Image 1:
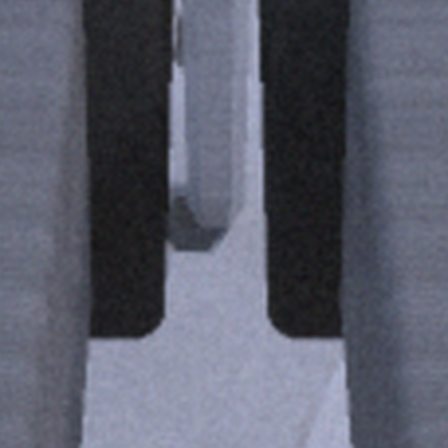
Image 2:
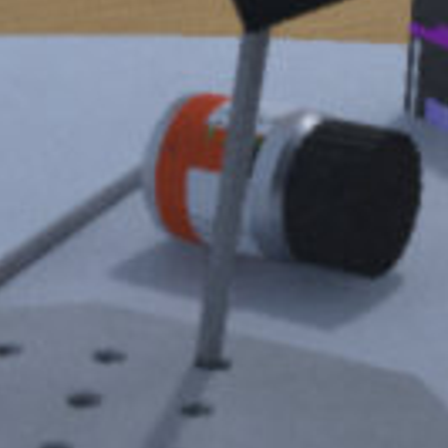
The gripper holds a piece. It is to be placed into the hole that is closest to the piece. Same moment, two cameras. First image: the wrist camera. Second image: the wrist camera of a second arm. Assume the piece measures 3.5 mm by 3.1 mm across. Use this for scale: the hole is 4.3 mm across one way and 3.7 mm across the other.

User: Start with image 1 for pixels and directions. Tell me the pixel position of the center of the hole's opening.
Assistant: (192, 220)

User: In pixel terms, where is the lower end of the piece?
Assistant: (216, 205)

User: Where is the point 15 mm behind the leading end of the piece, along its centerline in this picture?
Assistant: (216, 107)

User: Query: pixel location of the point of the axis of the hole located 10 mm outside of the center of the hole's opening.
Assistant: (194, 140)

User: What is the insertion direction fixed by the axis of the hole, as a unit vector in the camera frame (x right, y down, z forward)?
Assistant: [-0.02, 0.64, 0.77]

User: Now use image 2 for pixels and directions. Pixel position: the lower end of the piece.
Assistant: (208, 356)

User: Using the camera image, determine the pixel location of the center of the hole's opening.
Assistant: (213, 363)

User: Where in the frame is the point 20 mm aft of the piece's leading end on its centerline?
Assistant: (230, 202)

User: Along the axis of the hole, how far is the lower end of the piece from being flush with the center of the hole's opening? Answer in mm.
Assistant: 0.3 mm

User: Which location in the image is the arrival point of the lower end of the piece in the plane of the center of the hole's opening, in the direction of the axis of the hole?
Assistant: (208, 358)

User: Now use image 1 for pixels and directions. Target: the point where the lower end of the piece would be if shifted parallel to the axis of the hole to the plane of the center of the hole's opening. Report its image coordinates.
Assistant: (216, 208)

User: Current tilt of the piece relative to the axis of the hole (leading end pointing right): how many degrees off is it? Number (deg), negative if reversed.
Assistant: 1

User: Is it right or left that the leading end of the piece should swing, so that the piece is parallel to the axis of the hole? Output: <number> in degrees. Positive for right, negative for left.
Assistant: -1

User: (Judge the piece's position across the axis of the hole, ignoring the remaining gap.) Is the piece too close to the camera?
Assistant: No.

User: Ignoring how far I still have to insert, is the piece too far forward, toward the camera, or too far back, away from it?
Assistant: It's too far back.

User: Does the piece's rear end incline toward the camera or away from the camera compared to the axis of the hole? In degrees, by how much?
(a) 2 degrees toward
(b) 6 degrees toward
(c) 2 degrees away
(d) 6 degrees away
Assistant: b

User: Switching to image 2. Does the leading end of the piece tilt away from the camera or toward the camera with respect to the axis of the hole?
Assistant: away

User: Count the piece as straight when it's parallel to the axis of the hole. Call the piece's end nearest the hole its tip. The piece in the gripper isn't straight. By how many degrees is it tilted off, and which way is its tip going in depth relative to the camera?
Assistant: 2°, tip away from the camera
